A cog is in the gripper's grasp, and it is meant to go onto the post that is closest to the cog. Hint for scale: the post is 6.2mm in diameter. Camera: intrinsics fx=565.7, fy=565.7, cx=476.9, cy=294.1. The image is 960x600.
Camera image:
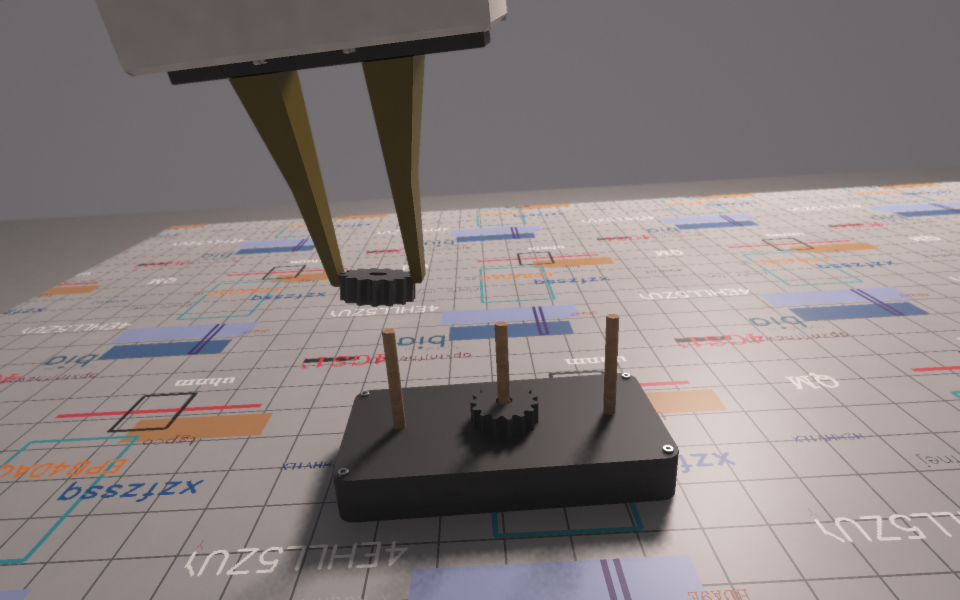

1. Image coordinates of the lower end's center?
(377, 298)

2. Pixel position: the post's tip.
(388, 330)

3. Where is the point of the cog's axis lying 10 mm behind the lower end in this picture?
(378, 277)

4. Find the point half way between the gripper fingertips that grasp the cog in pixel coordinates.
(378, 282)

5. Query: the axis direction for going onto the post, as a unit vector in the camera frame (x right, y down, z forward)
[0.05, 0.93, 0.36]

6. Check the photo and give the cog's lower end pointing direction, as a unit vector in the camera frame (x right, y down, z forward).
[-0.04, 0.98, 0.20]

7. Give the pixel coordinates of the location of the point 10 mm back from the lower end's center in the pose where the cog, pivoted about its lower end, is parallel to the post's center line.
(375, 278)

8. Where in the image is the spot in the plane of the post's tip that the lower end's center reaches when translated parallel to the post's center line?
(382, 332)

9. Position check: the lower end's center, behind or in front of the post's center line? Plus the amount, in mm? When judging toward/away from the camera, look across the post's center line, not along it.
in front, 1 mm

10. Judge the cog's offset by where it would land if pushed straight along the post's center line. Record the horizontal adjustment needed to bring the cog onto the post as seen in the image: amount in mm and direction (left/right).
3 mm right

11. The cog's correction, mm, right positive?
3 mm

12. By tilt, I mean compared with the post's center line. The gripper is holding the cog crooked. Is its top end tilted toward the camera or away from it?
away

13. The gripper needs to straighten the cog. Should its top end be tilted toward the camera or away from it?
toward
